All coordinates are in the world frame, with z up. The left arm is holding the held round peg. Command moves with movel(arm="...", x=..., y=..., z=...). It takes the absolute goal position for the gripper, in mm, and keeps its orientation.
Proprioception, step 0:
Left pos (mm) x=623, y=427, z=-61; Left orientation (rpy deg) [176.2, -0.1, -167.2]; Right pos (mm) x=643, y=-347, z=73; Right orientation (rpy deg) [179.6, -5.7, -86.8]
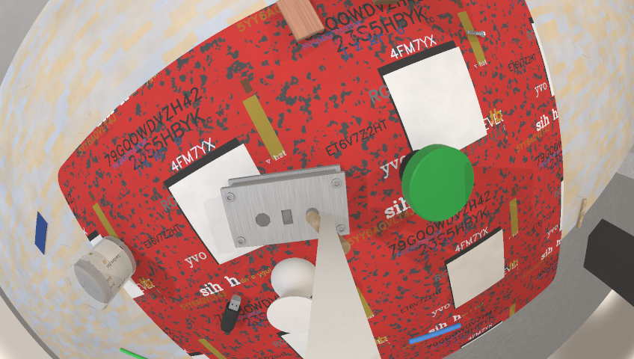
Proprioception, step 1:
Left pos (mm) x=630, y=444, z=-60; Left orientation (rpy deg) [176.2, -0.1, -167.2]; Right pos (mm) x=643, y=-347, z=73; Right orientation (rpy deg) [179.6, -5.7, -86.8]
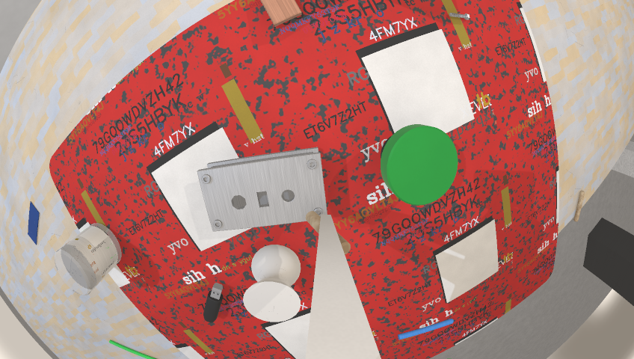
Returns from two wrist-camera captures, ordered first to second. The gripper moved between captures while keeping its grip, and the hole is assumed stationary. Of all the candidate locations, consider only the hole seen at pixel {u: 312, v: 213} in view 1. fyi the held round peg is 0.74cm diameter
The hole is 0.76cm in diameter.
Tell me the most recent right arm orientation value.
[179.6, -5.7, -86.8]
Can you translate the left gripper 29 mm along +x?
movel(arm="left", x=659, y=444, z=-60)
